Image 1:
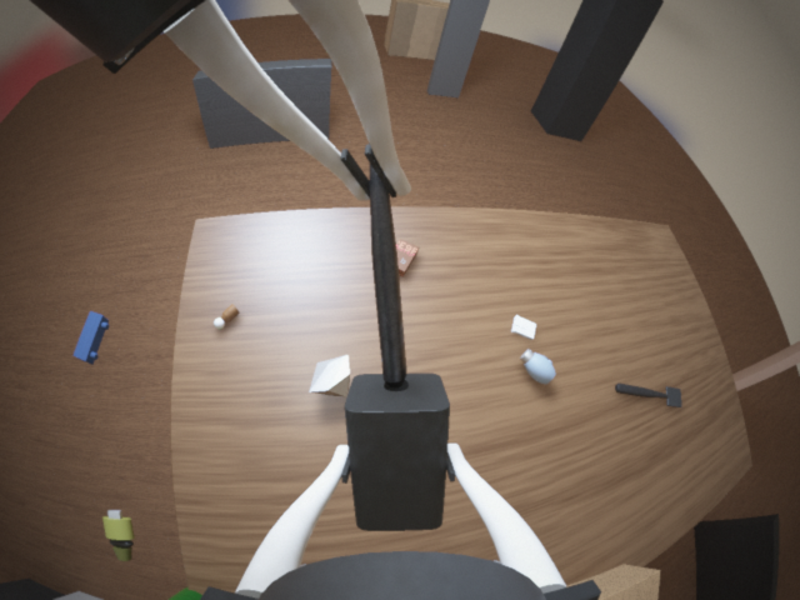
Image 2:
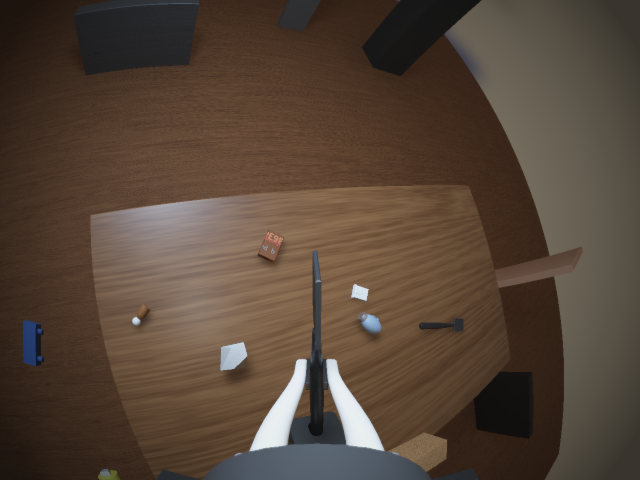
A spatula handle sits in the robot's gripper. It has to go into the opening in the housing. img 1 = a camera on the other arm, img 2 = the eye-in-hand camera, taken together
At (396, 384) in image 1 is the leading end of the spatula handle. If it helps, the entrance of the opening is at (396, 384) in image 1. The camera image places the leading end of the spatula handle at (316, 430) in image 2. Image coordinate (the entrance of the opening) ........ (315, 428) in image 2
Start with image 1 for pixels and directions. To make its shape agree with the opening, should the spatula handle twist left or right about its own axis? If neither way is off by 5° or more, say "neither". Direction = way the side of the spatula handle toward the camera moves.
Right

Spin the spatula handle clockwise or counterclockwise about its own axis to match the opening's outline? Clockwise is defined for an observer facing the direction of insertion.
Counterclockwise

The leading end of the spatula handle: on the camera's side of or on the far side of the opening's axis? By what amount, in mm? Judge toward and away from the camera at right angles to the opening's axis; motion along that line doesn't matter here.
Camera's side, 3.0 mm

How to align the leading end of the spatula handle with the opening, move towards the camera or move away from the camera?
Away

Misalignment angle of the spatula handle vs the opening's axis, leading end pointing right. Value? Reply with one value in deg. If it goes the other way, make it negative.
4

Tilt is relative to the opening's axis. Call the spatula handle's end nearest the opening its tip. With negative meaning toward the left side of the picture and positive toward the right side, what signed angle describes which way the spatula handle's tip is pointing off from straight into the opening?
+4°
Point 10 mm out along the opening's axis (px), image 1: (395, 364)
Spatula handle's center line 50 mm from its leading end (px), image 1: (386, 271)
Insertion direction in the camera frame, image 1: [0.01, 0.99, 0.15]
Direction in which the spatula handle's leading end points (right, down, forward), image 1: [0.08, 0.99, 0.15]
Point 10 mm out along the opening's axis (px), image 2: (316, 422)
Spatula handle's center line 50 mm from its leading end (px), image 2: (316, 398)
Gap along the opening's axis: 1.3 mm
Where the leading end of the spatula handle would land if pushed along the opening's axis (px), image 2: (316, 431)
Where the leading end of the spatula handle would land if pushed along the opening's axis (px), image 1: (396, 387)
